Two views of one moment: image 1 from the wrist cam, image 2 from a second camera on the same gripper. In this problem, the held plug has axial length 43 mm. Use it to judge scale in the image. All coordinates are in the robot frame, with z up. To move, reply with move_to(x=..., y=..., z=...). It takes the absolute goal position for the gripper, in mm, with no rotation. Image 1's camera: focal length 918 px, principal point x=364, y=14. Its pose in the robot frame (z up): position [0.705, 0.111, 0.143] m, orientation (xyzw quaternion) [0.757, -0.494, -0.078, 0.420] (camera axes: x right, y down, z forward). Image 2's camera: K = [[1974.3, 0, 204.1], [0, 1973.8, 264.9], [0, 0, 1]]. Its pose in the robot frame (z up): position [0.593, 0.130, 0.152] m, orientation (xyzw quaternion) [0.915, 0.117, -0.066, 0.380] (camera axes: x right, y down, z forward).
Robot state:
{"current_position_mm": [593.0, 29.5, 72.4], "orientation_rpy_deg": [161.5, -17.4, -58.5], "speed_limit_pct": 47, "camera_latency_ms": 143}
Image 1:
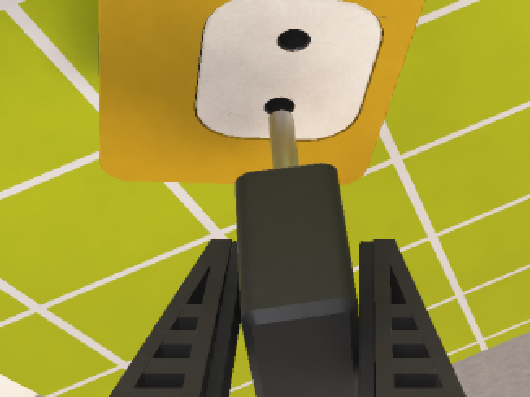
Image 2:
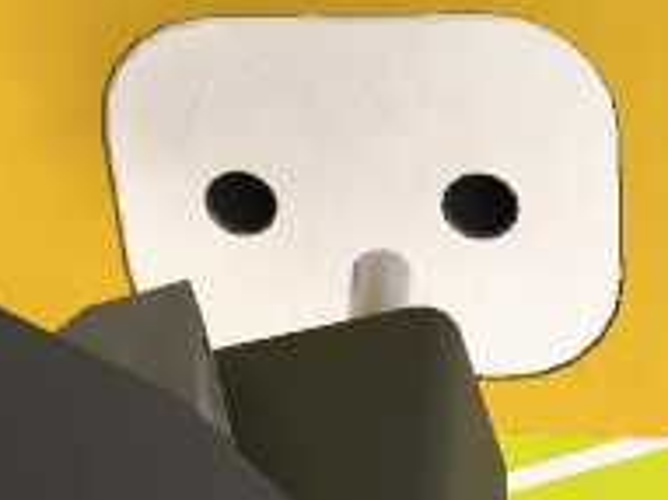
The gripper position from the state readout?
[593.0, 29.5, 72.4]
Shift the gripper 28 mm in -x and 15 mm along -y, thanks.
move_to(x=565.0, y=14.5, z=72.4)
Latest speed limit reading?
47%
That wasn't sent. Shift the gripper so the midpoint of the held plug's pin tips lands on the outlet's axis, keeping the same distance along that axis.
move_to(x=597.8, y=31.0, z=72.4)
